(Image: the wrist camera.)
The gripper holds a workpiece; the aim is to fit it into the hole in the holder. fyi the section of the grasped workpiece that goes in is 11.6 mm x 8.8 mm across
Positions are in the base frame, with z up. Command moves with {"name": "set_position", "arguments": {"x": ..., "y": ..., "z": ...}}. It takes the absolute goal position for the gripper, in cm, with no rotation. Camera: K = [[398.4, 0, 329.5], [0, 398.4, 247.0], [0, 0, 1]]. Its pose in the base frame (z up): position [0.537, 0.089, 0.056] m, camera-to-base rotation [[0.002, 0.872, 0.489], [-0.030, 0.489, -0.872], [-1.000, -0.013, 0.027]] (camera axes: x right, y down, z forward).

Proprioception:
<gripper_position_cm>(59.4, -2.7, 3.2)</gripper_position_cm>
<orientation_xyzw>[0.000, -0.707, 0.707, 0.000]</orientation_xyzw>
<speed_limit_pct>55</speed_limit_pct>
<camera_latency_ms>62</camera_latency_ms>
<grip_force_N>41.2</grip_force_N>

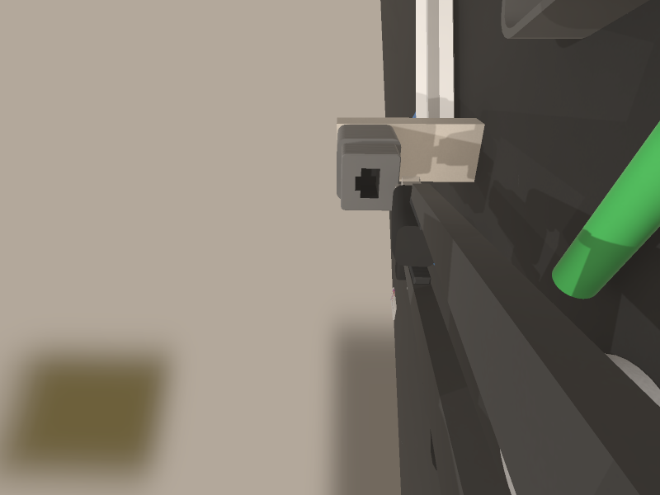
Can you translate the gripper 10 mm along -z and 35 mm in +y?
{"name": "set_position", "arguments": {"x": 59.4, "y": 0.8, "z": 2.2}}

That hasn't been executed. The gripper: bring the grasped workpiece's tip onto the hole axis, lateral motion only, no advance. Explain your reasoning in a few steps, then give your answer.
Now at (59.4, -2.7, 3.2)
Move by (-0.1, 0.0, 1.5)
x: 59.4 - 0.1 = 59.3
y: -2.7 + 0.0 = -2.7
z: 3.2 + 1.5 = 4.7
Answer: {"name": "set_position", "arguments": {"x": 59.3, "y": -2.7, "z": 4.7}}
